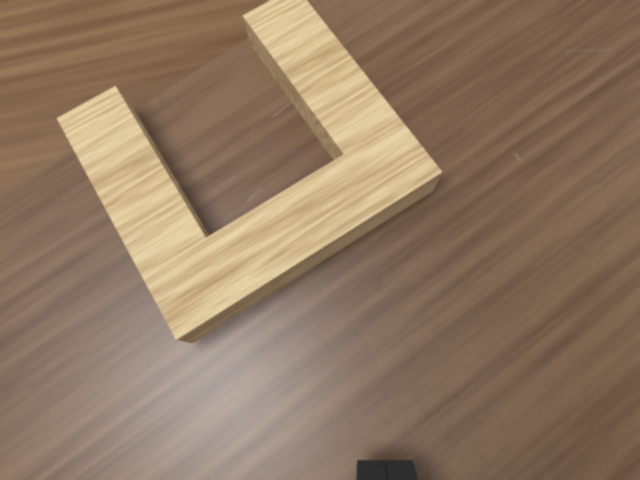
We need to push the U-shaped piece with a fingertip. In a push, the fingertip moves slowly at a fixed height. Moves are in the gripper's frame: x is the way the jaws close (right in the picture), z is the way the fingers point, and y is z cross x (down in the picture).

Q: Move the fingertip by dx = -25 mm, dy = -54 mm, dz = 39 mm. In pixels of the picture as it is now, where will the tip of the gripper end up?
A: (286, 219)

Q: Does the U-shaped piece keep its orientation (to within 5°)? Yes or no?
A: Yes
